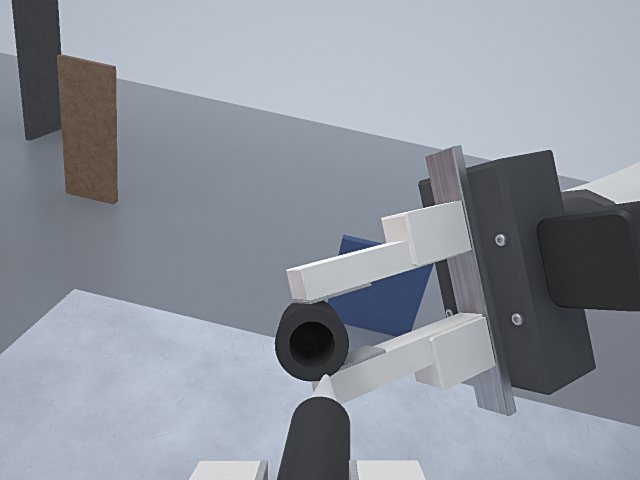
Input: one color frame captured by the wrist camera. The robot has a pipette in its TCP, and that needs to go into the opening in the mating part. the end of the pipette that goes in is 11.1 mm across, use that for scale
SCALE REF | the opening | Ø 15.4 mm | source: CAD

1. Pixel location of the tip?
(326, 377)
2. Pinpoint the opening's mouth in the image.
(312, 344)
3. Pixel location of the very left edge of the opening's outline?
(289, 344)
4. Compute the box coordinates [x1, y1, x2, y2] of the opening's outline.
[289, 321, 334, 367]
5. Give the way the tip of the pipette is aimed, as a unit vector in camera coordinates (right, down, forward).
[0.06, -0.11, 0.99]
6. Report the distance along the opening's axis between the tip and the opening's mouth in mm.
Unclear when looking along the axis: roughly 0 to 16 mm. A side view would help.
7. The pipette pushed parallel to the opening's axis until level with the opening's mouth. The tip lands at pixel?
(324, 370)
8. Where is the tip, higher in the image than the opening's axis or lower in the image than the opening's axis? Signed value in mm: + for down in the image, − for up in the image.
8.7
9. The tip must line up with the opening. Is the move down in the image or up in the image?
Up
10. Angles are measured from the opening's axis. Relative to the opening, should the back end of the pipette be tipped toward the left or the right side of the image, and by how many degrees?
Toward the right side, 6 degrees
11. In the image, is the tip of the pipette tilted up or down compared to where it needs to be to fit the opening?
up
